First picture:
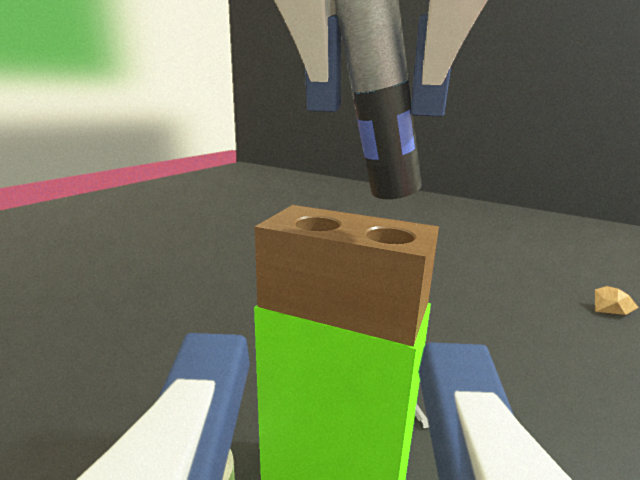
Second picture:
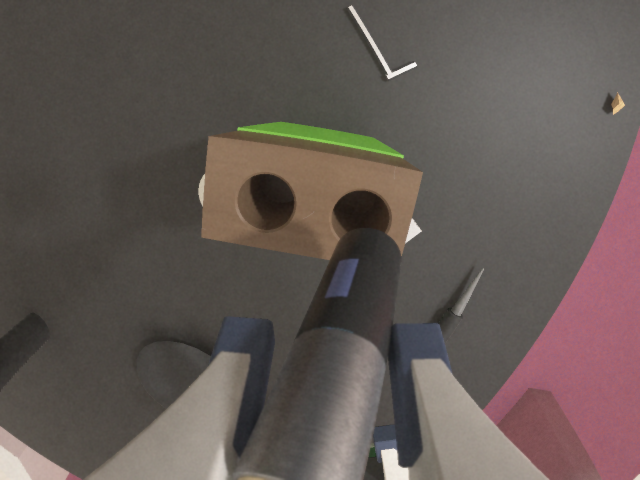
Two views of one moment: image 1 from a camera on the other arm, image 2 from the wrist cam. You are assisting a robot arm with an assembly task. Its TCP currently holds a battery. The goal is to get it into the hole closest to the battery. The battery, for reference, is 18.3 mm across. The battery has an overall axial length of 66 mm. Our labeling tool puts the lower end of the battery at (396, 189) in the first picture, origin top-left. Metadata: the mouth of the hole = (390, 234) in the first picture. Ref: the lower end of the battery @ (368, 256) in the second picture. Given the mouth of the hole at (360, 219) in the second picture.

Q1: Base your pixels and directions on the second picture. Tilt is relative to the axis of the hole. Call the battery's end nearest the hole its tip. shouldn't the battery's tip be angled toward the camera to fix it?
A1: no

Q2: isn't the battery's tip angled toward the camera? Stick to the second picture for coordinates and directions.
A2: yes

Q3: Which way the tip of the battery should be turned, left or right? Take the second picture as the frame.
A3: It should be turned to the left.

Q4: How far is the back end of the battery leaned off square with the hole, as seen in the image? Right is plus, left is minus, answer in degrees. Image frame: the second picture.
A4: -15°

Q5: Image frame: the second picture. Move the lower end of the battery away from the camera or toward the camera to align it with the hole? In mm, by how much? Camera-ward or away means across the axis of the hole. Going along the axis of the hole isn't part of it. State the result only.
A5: toward, 4.6 mm

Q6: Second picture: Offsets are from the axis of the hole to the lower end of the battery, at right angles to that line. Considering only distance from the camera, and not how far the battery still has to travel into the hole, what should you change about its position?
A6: Move it closer to the camera
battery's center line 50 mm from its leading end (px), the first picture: (372, 41)
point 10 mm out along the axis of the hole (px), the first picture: (392, 210)
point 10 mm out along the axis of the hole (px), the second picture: (363, 229)
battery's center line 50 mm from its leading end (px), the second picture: (319, 419)
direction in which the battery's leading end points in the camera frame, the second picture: [0.26, -0.50, 0.83]
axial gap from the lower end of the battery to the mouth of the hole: 19.5 mm
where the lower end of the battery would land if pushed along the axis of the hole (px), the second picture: (362, 232)
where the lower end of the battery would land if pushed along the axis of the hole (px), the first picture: (391, 238)

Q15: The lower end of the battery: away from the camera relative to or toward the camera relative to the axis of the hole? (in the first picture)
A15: toward

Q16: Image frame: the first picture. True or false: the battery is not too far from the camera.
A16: True
